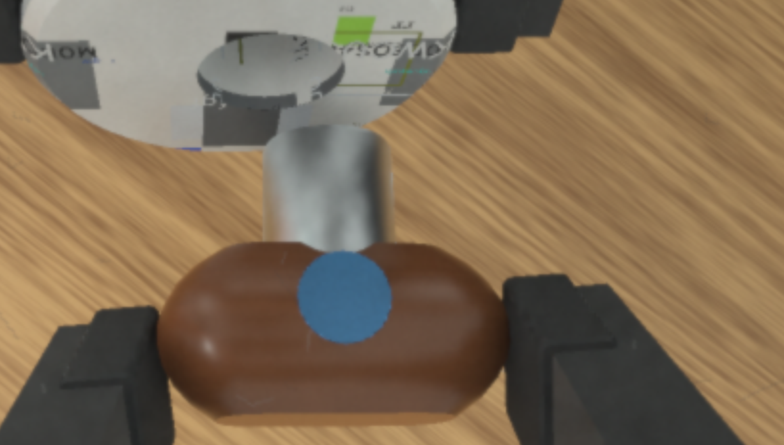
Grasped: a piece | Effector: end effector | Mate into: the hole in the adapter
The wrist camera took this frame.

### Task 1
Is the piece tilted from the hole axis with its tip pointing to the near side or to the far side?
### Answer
near side
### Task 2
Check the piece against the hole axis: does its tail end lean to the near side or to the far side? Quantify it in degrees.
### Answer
far side, 4 degrees
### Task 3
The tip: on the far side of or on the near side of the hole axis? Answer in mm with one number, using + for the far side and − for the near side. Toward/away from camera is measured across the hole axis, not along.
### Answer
16.1
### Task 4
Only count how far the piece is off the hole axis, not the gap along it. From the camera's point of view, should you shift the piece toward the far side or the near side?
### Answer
The near side
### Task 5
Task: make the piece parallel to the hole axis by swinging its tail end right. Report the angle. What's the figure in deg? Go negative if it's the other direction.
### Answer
3
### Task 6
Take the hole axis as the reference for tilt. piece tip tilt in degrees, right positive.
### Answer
3
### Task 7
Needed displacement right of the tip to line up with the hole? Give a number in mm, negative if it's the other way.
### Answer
-6.9
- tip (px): (326, 148)
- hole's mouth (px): (271, 74)
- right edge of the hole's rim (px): (345, 68)
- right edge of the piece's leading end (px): (387, 146)
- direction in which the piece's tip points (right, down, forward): [-0.02, -0.95, 0.31]
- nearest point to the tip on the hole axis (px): (272, 99)
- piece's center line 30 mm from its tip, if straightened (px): (343, 347)
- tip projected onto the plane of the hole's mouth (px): (324, 125)
